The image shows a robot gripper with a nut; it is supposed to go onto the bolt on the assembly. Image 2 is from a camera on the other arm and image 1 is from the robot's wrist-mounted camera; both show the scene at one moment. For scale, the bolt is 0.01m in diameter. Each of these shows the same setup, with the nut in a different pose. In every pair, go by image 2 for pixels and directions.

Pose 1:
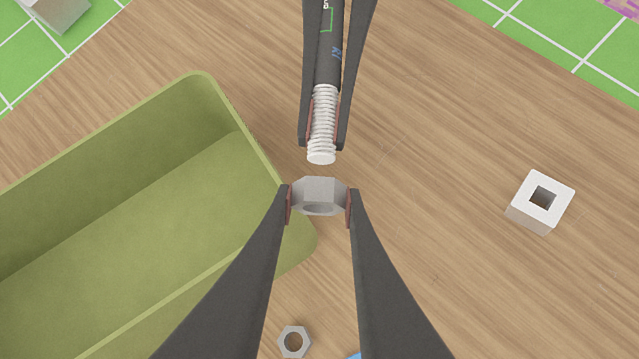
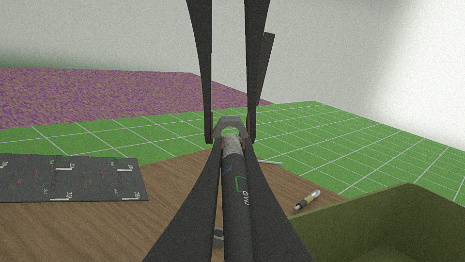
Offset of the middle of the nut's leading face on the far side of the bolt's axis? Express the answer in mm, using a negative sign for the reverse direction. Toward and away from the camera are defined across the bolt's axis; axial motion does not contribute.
0.0

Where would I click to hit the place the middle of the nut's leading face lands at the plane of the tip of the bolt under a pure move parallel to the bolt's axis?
(231, 142)

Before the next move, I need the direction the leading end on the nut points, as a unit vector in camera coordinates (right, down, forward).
[0.05, 0.32, -0.95]

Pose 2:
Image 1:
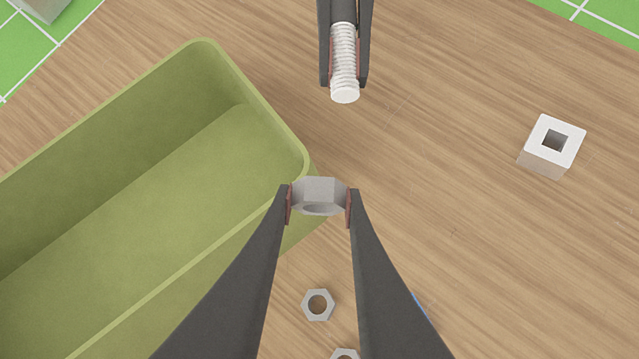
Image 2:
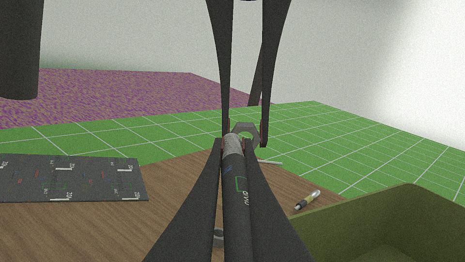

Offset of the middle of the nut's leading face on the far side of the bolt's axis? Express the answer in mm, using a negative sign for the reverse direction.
10.6

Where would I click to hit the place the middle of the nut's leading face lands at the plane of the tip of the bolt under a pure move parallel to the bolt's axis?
(249, 159)

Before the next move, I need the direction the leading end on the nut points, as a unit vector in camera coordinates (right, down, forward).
[-0.03, 0.32, -0.95]

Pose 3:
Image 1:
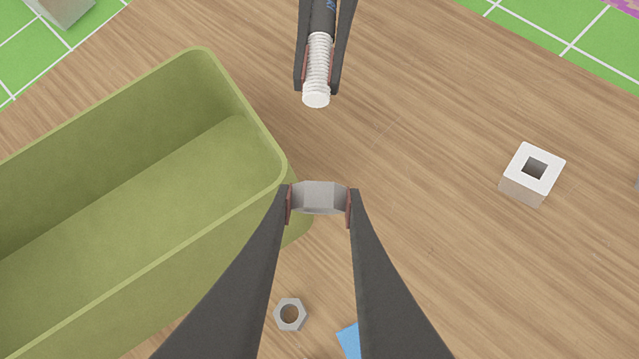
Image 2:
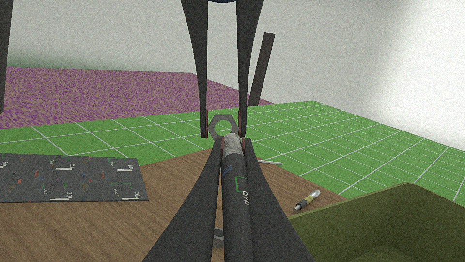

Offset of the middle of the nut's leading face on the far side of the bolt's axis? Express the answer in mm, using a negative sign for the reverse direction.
3.1

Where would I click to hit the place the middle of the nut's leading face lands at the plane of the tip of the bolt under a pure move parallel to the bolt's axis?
(224, 149)

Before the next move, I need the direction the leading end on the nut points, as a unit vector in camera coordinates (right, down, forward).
[0.06, 0.11, -0.99]

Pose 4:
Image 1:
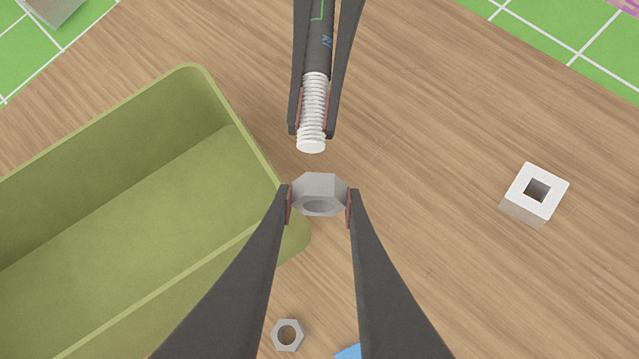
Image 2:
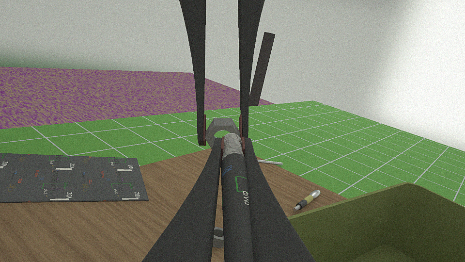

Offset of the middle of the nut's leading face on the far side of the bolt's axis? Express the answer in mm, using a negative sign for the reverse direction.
2.2

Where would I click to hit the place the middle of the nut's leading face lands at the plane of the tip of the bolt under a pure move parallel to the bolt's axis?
(223, 147)

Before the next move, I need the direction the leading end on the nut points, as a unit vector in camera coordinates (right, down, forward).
[0.05, 0.44, -0.90]
